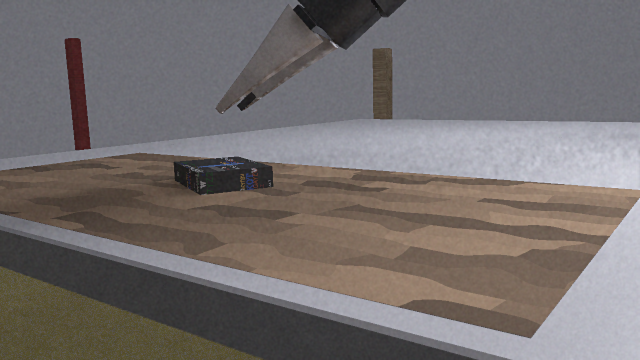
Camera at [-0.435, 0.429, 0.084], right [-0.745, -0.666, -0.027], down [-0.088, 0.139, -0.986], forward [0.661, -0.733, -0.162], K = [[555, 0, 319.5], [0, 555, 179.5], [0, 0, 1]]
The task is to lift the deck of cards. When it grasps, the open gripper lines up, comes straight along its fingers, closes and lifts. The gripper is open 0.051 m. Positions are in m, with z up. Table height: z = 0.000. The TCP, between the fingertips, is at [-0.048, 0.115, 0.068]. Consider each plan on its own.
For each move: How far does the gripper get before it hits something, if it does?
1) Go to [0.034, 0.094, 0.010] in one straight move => About 0.085 m
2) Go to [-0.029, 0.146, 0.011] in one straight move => About 0.056 m
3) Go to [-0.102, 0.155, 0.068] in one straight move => All the way
